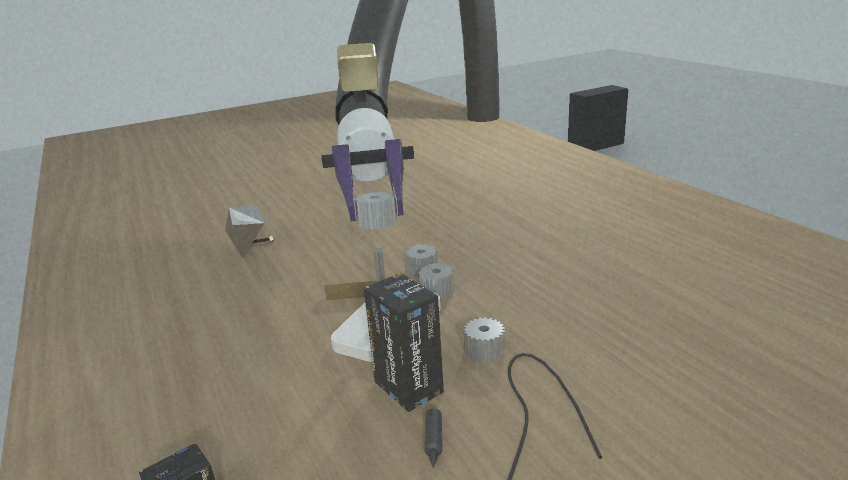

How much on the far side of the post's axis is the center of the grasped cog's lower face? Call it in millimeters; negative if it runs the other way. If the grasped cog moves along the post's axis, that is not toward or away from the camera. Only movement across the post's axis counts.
1.2
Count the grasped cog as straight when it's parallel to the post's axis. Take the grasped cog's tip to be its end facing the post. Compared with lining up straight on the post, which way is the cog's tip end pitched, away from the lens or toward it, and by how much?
Toward the lens, 7°
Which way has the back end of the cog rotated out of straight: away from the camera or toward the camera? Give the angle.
Away from the camera, 7°
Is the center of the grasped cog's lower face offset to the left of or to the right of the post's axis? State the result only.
right
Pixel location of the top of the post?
(377, 250)
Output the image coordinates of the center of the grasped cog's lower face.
(377, 223)
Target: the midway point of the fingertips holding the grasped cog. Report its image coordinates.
(376, 210)
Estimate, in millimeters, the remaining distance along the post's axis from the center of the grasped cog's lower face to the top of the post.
23.8 mm
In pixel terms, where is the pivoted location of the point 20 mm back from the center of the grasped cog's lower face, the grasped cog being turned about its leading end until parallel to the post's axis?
(375, 201)
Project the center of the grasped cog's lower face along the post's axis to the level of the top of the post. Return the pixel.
(380, 249)
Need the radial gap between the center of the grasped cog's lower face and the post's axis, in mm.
2.3 mm
